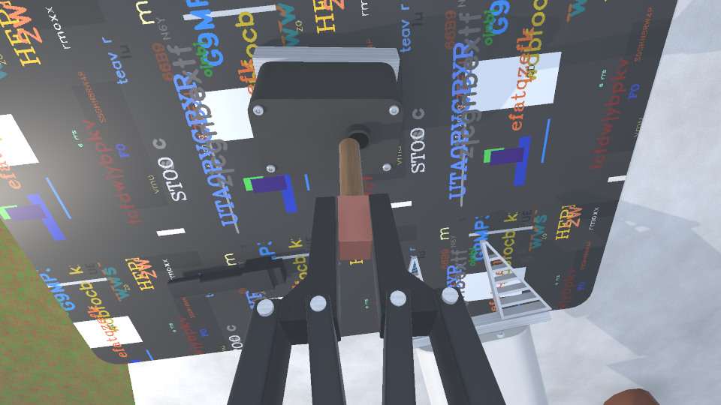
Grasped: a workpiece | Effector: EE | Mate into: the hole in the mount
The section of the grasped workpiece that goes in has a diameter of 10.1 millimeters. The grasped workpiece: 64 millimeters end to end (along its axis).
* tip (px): (349, 146)
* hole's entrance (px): (358, 141)
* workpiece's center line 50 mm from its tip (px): (353, 221)
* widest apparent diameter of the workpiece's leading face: 20 px
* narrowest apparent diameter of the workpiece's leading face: 16 px
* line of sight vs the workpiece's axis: 36 deg
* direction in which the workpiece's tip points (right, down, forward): [-0.06, -0.71, 0.70]
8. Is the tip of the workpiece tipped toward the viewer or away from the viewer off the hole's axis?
away
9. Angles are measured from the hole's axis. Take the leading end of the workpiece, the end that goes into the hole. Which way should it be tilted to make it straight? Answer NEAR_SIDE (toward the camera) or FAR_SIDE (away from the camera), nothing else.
NEAR_SIDE
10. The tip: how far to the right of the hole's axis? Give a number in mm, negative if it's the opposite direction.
-5
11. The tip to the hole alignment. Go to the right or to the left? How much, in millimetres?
right, 5 mm
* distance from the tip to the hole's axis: 5 mm
